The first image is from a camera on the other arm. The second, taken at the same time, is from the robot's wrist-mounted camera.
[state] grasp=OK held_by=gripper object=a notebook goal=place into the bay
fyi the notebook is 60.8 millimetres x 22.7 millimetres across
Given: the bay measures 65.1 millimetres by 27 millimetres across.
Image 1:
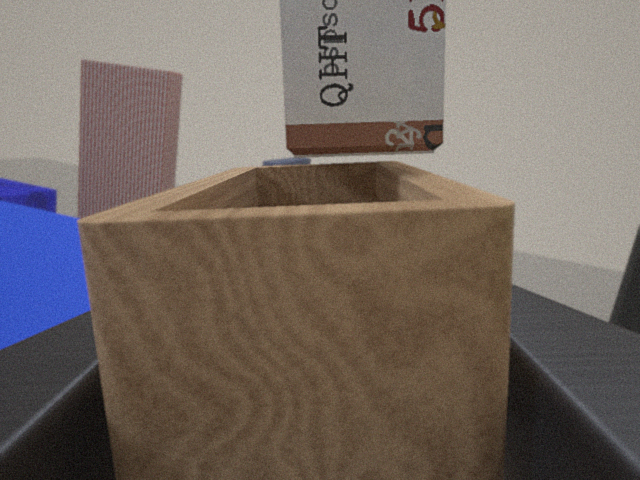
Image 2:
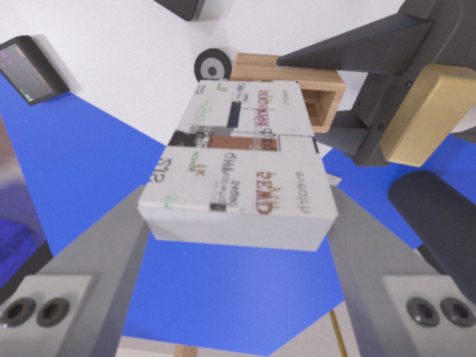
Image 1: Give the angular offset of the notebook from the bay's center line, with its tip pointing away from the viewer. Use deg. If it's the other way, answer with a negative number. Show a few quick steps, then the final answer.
If it were straight, the notebook would be seen about 88° from end-on
It's seen about 88° from end-on
Its rear end leans 88 - 88 = 0°
So: 0
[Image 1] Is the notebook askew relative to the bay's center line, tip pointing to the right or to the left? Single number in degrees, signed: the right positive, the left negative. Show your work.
Tip at (347, 150)
20 mm back along its center line: (345, 48)
If it were straight, that would be at (344, 48)
The difference has a component of 1.2 px to the right
At about 5.06 px/mm, that's 1.2 / 5.06 = 0.2 mm
Its rear end leans asin(0.2 / 20) = 1° that way, so its tip points to the left
So: -1
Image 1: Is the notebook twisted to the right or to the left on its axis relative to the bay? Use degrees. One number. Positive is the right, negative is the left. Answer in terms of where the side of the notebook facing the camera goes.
+3
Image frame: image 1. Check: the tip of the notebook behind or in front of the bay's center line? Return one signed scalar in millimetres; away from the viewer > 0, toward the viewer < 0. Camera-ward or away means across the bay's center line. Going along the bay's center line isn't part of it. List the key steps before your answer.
Image 1: tip at (347, 150), bay at (309, 177)
Image 2: tip at (248, 96), bay at (282, 106)
Let g be the gap along the axis, d the offset away from image 1's camera, and s the offset to the right in image 1
s ≈ 6.9 mm
In image 1 it looks 5.0 mm out along the axis: 1.0 g + 0.08 d = 5.0
In image 2 it looks -21.3 mm across the axis (right is positive): -0.95 d + 0.32 s = -21.3
Solving: g = 3.0 mm, d = 24.7 mm
So: +24.7
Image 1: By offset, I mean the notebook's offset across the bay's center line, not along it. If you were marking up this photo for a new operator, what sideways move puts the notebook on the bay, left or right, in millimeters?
Left, 6.9 mm
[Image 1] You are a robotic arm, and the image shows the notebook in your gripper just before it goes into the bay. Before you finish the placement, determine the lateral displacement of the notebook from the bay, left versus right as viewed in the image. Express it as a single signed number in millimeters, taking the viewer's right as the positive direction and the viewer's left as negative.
+6.9 mm
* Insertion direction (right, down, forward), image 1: [0.04, 0.98, 0.21]
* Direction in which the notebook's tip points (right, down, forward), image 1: [0.03, 0.98, 0.21]
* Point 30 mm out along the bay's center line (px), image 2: (286, 130)
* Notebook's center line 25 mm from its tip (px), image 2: (246, 115)
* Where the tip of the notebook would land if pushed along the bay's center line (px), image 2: (248, 94)
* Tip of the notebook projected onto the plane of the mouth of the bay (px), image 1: (348, 165)
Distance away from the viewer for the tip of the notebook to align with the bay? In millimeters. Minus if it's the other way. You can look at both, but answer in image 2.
+11.2
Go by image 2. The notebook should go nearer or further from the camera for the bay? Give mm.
Further, 11.2 mm.
